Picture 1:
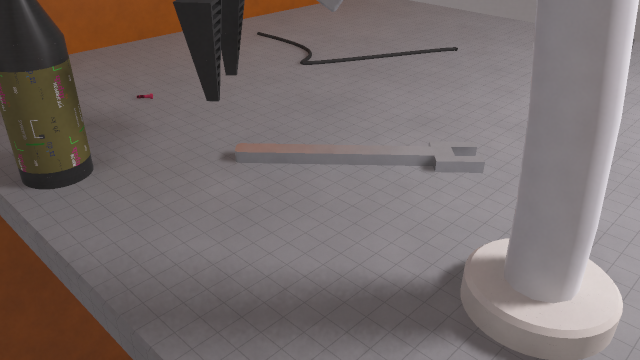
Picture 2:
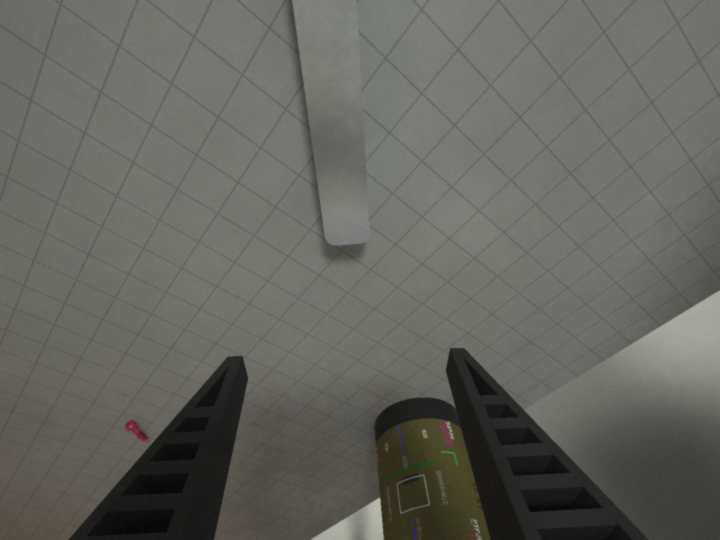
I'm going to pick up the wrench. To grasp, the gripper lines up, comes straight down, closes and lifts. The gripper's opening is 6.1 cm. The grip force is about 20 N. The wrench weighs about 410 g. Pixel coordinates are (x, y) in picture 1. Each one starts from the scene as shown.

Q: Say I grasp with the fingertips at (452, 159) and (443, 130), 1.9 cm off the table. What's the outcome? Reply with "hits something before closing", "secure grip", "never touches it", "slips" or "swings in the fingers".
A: never touches it

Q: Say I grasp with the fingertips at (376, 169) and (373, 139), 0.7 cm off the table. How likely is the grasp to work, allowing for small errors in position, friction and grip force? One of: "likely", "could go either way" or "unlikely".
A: likely

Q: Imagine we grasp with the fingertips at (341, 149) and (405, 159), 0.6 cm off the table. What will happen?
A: A finger hits the wrench on the way in.
